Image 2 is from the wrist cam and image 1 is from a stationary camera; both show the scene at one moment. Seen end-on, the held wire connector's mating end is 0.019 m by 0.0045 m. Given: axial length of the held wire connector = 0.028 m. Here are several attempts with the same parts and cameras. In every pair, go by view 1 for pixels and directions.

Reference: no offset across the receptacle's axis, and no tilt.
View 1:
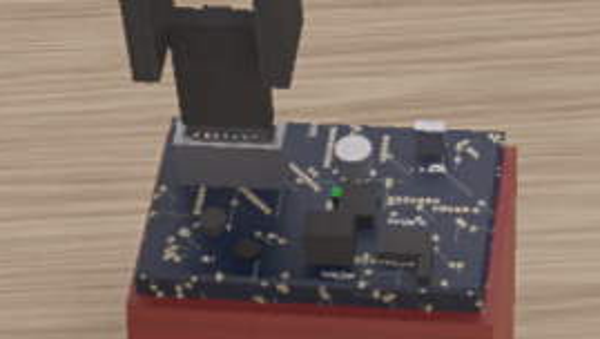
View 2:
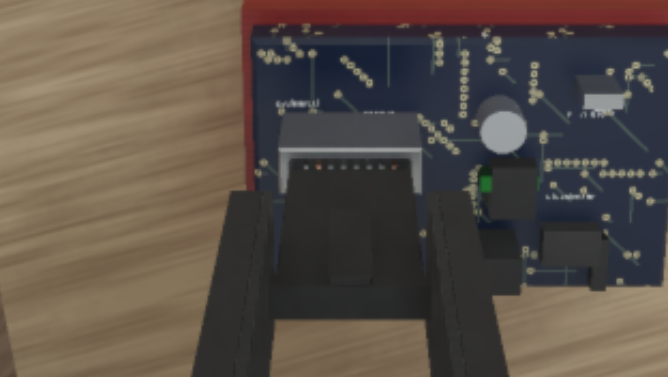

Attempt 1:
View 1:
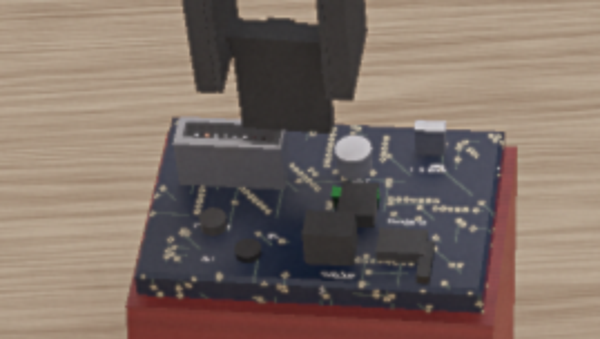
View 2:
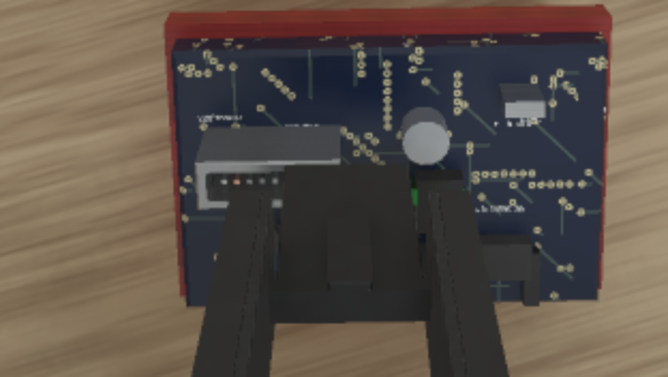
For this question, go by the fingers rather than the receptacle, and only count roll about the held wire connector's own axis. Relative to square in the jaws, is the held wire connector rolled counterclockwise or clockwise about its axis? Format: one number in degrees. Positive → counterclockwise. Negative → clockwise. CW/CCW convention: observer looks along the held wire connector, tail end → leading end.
0

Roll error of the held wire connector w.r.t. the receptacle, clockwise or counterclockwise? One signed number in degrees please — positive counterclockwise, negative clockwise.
-1

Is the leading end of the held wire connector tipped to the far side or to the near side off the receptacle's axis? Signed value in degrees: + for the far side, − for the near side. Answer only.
6

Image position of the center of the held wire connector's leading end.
(288, 123)

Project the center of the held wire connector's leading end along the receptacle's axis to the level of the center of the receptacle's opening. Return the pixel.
(288, 126)

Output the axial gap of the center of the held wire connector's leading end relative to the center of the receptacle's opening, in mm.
1 mm

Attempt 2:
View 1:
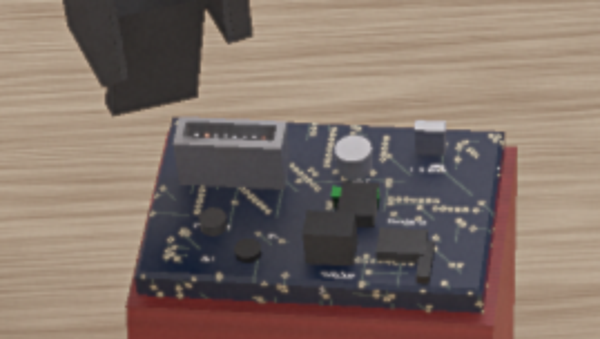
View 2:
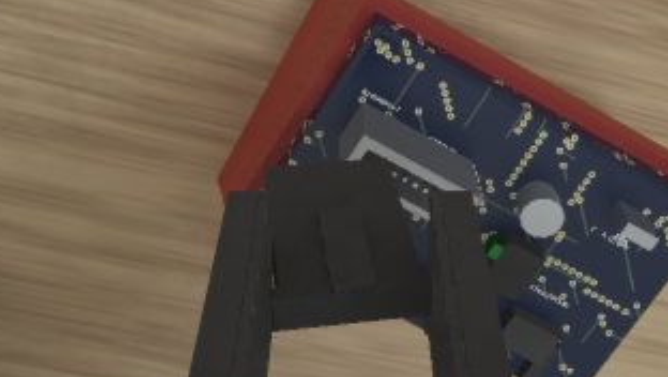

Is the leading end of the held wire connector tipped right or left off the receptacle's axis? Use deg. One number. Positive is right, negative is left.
-10

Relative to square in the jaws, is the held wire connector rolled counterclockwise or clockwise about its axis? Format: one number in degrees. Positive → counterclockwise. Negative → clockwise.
0

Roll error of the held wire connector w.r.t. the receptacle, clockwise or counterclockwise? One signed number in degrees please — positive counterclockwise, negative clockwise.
31

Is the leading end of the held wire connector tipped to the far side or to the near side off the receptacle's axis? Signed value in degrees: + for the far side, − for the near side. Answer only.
3

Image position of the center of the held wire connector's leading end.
(151, 101)

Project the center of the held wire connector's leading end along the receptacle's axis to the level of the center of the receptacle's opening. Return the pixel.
(156, 129)

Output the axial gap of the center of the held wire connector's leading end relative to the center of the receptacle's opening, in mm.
8 mm

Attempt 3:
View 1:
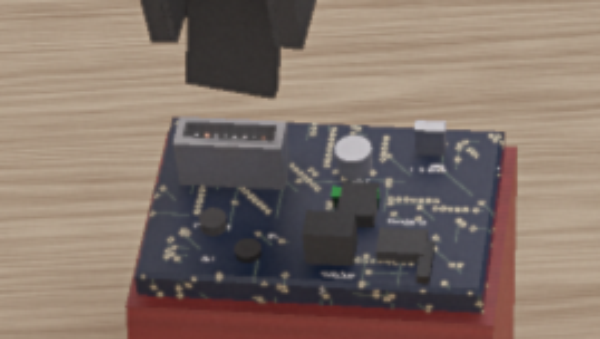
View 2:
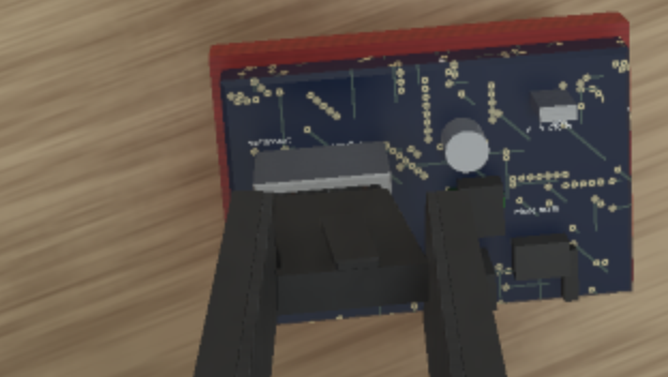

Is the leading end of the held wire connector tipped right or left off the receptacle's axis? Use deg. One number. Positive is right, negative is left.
-8

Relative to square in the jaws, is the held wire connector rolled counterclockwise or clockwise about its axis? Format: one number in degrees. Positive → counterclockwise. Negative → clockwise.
1

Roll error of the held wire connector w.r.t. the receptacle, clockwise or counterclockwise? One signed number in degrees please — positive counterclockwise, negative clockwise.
-4

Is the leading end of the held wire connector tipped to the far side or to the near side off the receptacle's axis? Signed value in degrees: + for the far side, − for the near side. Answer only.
-5

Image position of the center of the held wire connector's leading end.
(232, 86)

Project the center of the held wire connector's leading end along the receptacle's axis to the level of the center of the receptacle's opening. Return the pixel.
(236, 117)

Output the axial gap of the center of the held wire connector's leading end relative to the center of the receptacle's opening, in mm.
9 mm

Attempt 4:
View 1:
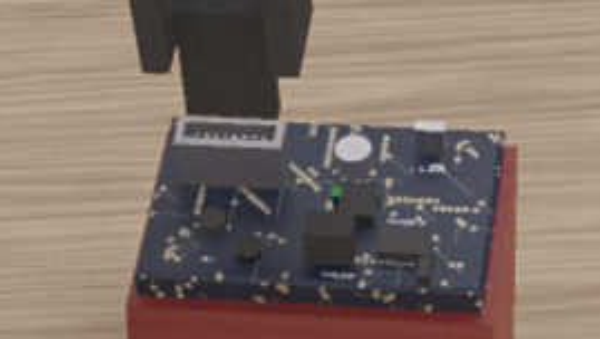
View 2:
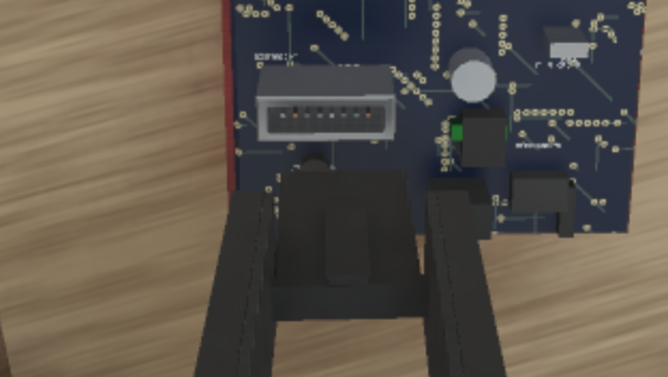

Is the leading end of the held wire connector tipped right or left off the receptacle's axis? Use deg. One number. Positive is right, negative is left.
-1

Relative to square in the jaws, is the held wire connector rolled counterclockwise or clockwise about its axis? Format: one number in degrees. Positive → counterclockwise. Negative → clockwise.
0

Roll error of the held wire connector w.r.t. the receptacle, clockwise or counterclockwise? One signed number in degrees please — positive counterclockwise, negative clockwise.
0

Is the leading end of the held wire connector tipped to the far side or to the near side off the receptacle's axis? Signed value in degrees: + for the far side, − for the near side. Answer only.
0

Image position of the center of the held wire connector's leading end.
(233, 111)

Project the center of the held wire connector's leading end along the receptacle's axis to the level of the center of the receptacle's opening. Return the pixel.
(238, 149)

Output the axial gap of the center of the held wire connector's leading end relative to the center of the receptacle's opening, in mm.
10 mm

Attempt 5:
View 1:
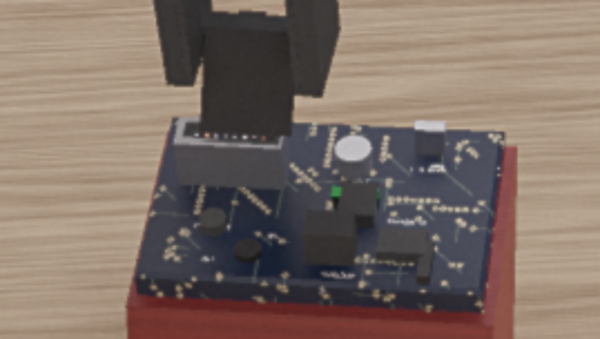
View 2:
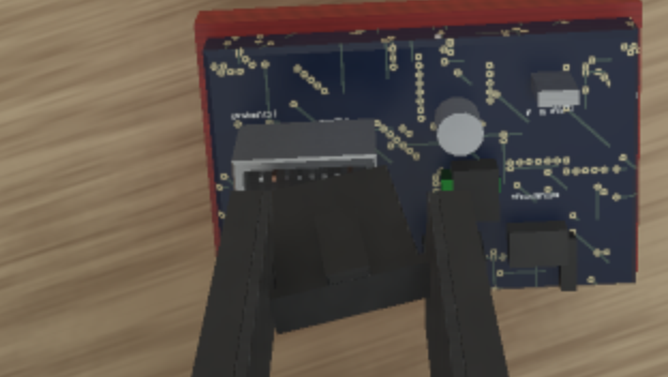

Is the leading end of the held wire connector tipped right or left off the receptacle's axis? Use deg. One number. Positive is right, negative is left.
-8

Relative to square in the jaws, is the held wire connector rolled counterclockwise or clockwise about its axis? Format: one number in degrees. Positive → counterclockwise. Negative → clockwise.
10

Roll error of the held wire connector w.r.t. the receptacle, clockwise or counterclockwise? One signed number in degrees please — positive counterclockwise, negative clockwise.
7

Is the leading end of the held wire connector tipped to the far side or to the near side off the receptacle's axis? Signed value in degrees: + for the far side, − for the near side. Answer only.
-1

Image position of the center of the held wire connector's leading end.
(245, 127)

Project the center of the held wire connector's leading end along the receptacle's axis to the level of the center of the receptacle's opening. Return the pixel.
(246, 133)

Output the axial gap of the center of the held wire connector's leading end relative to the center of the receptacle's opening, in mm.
2 mm
